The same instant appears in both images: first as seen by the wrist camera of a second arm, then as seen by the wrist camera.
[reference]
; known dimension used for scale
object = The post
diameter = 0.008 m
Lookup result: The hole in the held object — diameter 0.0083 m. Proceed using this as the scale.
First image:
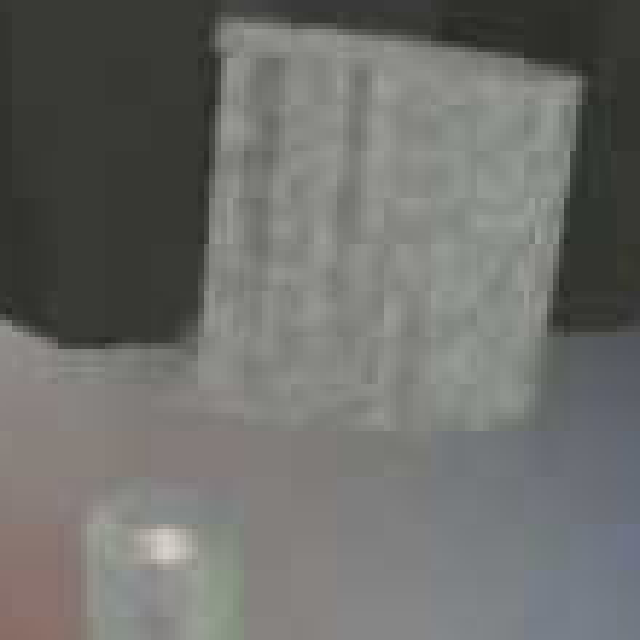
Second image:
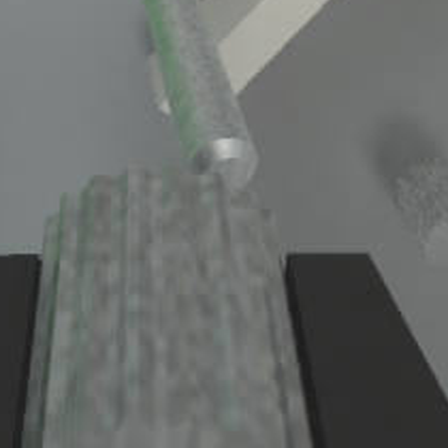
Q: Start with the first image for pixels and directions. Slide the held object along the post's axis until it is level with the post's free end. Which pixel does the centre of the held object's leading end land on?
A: (315, 481)
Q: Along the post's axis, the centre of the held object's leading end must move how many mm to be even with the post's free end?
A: 5.8 mm
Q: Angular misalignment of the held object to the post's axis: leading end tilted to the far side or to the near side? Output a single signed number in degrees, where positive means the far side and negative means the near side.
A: -10
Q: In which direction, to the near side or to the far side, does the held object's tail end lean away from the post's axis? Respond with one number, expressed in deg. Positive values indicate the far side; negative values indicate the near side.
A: 10
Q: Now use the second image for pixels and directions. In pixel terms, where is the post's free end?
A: (225, 178)
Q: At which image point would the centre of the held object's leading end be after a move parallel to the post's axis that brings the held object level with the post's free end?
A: (148, 179)
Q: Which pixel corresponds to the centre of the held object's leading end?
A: (160, 241)
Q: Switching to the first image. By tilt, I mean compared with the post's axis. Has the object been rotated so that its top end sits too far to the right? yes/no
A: yes
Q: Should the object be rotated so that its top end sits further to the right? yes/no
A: no
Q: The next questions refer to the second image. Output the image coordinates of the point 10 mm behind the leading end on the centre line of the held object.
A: (164, 388)
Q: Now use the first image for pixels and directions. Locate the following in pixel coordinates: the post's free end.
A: (160, 505)
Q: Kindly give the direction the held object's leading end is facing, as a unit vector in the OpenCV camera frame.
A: [-0.11, 0.91, 0.41]
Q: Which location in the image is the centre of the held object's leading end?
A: (316, 376)
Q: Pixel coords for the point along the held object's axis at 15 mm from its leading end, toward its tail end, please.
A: (348, 69)
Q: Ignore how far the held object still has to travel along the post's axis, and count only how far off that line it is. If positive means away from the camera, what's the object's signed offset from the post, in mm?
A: +2.8 mm
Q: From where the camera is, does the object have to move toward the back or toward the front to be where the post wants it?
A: front
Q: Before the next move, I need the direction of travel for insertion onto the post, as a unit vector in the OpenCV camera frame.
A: [-0.01, 0.83, 0.56]
